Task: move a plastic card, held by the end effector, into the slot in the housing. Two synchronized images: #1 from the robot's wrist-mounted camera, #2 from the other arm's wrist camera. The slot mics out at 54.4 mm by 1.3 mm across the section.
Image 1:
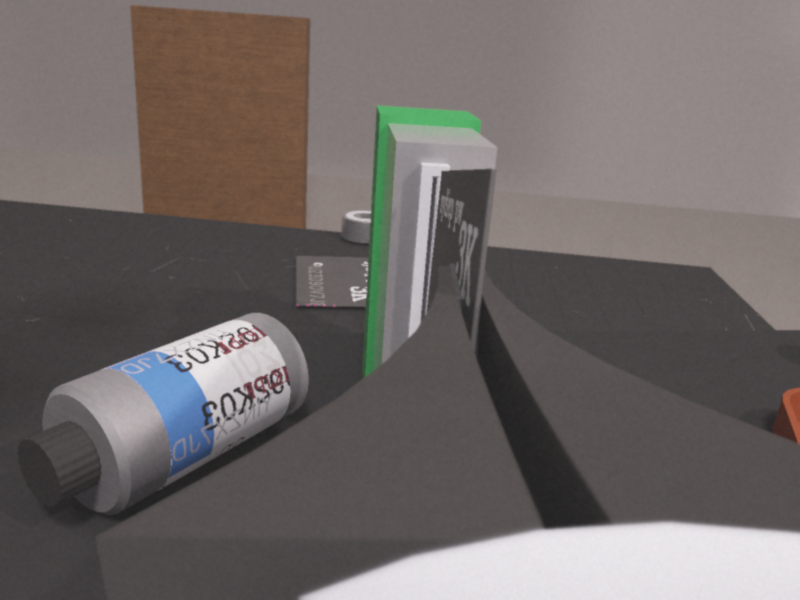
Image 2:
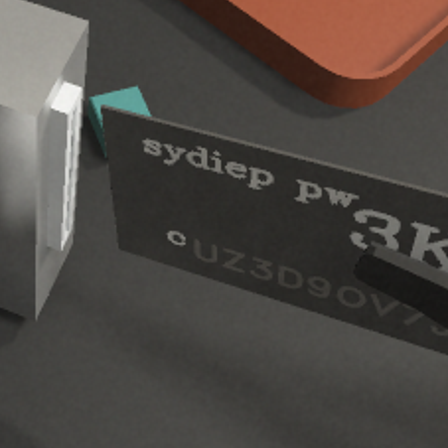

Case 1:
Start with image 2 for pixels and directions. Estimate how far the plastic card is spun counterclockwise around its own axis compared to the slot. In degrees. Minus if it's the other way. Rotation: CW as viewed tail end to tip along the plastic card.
-2
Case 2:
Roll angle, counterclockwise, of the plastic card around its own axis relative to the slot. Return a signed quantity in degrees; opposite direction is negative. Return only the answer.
-2
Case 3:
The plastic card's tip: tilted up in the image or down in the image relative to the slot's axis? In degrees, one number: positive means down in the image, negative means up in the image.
3
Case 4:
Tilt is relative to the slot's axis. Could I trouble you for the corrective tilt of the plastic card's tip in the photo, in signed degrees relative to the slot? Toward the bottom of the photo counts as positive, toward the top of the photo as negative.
-3°
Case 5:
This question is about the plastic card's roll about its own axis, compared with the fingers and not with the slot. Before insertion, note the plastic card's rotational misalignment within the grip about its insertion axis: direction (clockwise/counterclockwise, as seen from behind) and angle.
Clockwise, 5°
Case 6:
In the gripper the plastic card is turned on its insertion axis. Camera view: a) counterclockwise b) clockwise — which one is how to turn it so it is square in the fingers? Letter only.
a
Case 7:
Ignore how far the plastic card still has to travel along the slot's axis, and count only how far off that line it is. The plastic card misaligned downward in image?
No
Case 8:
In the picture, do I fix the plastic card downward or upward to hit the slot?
Fix it downward in the picture.
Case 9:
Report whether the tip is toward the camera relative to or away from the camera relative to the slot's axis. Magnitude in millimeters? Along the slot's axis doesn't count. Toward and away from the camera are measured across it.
3.1 mm toward
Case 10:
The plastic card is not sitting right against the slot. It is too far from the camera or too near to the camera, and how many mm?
Too near to the camera, by 3.1 mm.
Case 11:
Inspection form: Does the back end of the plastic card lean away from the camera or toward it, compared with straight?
The back end leans 10° toward the camera.
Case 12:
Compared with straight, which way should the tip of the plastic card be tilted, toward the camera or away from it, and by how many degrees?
Toward the camera, 10°
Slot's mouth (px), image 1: [427, 267]
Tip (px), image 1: [432, 266]
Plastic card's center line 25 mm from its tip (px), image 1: [440, 279]
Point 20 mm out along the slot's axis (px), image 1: [435, 290]
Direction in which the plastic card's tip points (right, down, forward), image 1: [-0.03, -0.18, 0.98]
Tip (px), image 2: [110, 183]
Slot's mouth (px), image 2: [70, 177]
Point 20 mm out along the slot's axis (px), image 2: [146, 205]
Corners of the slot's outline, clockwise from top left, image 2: [75, 110], [68, 229], [66, 233], [73, 115]
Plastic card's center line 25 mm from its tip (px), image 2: [209, 212]
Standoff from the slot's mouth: 10.3 mm
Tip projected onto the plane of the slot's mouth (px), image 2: [71, 169]
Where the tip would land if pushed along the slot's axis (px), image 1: [428, 255]
